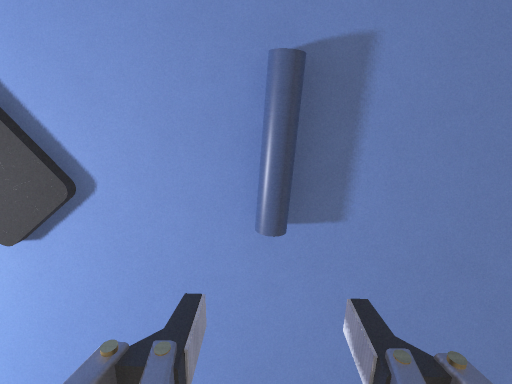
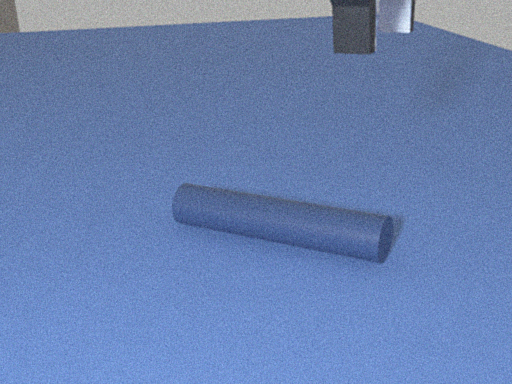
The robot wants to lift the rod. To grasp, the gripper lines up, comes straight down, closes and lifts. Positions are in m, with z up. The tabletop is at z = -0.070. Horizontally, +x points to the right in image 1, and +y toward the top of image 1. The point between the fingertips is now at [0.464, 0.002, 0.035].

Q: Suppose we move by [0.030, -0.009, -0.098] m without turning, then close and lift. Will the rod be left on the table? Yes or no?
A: Yes

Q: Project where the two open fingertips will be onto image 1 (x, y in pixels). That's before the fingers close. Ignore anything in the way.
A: [272, 229] and [345, 231]

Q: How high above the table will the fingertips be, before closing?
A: 0.007 m
